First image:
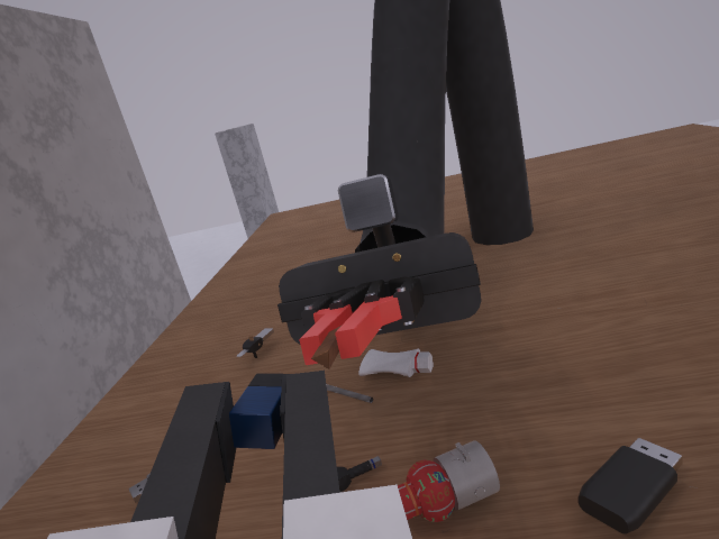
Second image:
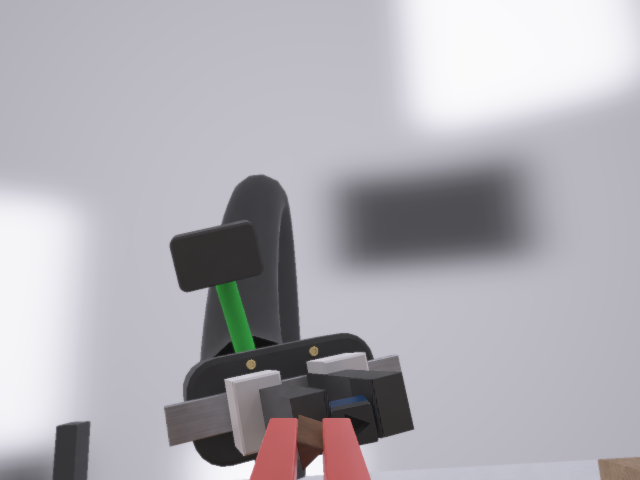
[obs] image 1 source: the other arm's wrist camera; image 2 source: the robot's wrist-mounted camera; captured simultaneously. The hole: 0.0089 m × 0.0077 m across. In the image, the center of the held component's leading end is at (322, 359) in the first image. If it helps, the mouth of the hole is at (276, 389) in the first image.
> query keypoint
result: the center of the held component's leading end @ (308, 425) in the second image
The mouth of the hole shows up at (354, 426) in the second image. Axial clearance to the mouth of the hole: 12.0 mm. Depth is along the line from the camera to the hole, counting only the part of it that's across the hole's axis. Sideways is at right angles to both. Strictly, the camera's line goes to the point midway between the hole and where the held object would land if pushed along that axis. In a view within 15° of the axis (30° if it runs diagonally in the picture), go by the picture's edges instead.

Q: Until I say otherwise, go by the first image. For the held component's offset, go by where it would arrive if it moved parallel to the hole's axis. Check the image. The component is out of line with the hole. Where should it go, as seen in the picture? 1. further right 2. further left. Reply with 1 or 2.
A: 2
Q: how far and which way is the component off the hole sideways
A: 9.5 mm right
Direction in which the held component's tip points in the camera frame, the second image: [0.00, 0.10, 1.00]
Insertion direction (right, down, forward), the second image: [0.00, 0.17, 0.98]
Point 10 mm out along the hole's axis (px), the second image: (357, 432)
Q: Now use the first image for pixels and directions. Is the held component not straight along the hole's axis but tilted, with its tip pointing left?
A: Yes
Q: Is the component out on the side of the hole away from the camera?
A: No
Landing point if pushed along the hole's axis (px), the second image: (308, 418)
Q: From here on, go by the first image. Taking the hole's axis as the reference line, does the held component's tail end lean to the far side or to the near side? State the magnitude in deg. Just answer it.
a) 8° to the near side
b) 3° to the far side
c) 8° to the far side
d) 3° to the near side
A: b
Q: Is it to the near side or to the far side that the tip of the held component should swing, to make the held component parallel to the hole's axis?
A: Far side
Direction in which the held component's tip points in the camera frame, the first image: [-0.17, 0.23, -0.96]
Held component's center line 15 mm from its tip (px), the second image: (308, 439)
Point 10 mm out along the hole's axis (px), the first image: (284, 374)
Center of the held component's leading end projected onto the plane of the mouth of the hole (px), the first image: (314, 376)
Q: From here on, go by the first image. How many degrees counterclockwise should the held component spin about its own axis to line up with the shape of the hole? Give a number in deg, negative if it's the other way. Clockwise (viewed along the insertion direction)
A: -2
